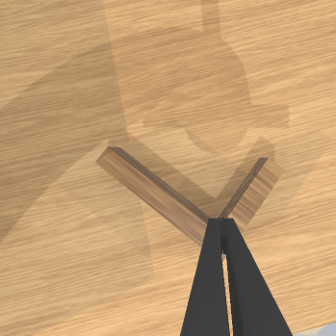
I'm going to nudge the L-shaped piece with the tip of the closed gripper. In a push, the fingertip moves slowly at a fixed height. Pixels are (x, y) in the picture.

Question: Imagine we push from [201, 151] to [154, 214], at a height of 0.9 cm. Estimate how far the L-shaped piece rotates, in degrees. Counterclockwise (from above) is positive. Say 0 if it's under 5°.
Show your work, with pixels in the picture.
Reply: In the picture, it goes mostly down.
The center of mass is at [195, 198].
The push's line passes left of the center of mass.
Pushing down, left of the center of mass, turns it counterclockwise.
Answer: 26
